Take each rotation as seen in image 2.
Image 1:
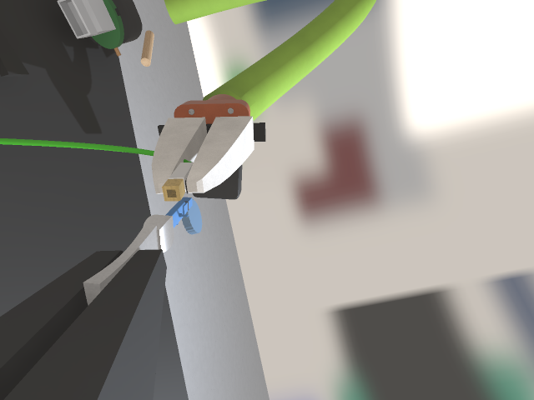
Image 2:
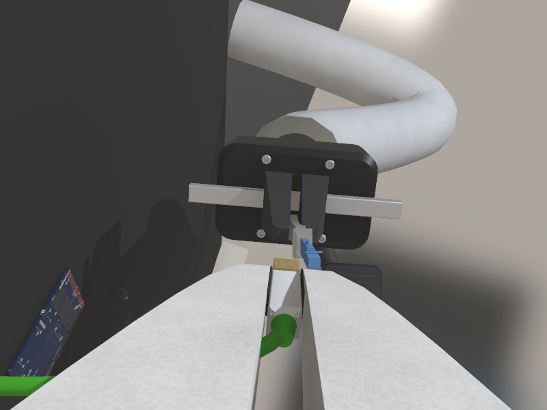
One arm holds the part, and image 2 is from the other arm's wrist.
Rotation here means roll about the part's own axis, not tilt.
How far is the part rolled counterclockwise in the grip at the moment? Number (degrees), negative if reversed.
4
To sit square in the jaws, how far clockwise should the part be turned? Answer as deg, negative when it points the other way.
4
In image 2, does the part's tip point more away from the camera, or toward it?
Toward
